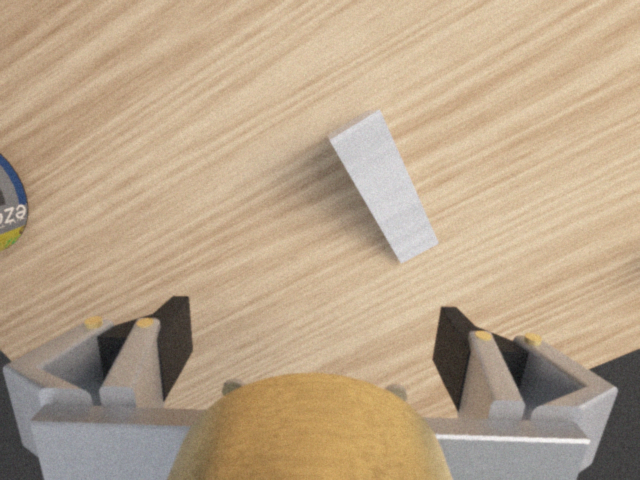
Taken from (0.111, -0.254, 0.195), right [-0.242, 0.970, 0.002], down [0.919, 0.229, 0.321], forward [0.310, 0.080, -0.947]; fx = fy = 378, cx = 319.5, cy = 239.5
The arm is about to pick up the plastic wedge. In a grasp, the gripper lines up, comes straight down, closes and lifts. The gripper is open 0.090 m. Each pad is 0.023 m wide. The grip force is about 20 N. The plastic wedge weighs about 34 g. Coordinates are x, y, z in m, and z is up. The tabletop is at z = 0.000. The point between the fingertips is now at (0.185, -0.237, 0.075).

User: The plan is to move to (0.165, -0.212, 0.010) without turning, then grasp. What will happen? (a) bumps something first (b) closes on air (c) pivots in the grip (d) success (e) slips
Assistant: e

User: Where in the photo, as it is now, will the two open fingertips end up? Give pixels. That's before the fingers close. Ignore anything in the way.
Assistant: (284, 235) and (457, 243)

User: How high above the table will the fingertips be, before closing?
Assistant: 0.010 m

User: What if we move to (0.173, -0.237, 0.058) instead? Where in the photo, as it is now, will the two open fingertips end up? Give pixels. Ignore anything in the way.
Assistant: (208, 277) and (434, 286)

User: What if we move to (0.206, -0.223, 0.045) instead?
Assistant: (235, 337) and (429, 344)

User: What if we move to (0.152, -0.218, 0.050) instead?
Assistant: (270, 234) and (490, 243)
